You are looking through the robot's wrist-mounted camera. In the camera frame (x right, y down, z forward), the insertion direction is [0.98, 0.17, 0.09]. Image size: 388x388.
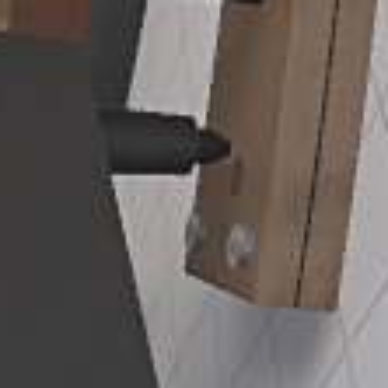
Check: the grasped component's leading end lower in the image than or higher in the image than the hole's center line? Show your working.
Tip at (228, 148), hole at (236, 177)
Gap along the axis ≈ 1.4 mm
Pushed straight in, it lands at (239, 149)
Its miss has a component of 28.0 px up in the image
Scale that way ≈ 9.14 px/mm
Offset = 28.0 / 9.14 = 3.1 mm
Final answer: Higher
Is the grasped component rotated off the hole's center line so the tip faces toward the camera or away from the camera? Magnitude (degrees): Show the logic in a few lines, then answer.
If it were straight, the grasped component would be seen about 74° from end-on
It's seen about 68° from end-on
Its rear end leans 74 - 68 = 6° toward the camera, so its tip points away from the camera
Final answer: Away, 6°
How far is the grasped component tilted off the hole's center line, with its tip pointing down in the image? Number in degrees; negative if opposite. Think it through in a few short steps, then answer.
Tip at (228, 148)
10 mm back along its center line: (141, 142)
If it were straight, that would be at (139, 135)
The difference has a component of 6.7 px down in the image
At about 9.31 px/mm, that's 6.7 / 9.31 = 0.7 mm
Its rear end leans asin(0.7 / 10) = 4° that way, so its tip points up in the image
Final answer: -4
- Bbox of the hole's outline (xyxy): [230, 157, 243, 197]
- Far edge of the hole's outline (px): (230, 176)
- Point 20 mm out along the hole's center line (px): (57, 152)
